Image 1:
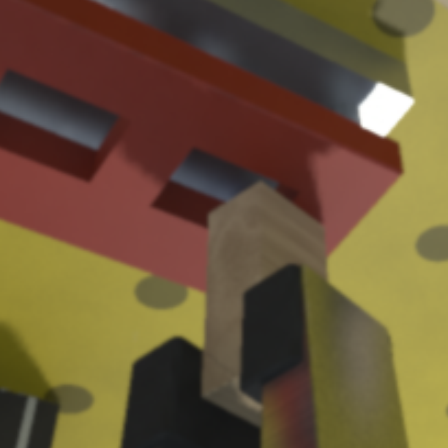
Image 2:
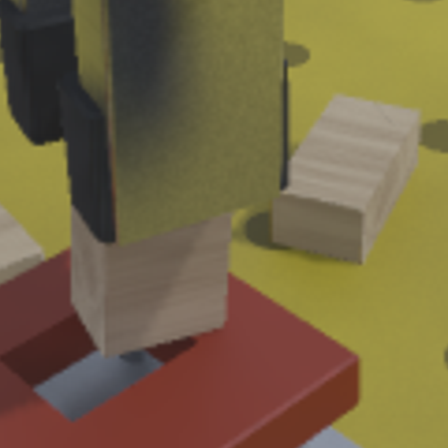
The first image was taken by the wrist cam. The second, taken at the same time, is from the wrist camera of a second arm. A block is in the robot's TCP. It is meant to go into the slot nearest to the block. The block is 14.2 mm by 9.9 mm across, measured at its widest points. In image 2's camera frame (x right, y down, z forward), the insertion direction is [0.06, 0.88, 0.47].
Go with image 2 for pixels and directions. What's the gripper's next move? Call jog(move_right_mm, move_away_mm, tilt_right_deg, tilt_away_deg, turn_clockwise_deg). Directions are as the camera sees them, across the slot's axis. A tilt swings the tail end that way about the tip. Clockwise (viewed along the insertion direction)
jog(-5.6, -4.4, -4, 0, -17)
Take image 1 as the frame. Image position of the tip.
(267, 219)
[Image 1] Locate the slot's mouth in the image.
(225, 199)
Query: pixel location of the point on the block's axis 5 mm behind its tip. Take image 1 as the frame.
(268, 246)
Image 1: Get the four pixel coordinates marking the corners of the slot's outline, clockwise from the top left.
(193, 146), (300, 191), (254, 247), (149, 206)
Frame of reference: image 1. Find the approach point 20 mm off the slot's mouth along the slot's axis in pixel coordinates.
(218, 309)
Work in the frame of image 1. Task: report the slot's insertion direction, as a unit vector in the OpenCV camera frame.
[-0.10, -0.57, 0.81]
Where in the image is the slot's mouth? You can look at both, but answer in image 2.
(97, 350)
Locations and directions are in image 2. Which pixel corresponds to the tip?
(146, 315)
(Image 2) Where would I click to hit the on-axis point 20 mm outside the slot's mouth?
(85, 197)
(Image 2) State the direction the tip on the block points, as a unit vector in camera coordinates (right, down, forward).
[-0.02, 0.88, 0.48]
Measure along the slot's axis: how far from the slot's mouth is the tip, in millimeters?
0.8 mm
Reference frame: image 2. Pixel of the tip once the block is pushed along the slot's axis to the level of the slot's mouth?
(147, 320)
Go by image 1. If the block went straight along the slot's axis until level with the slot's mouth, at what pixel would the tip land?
(267, 215)
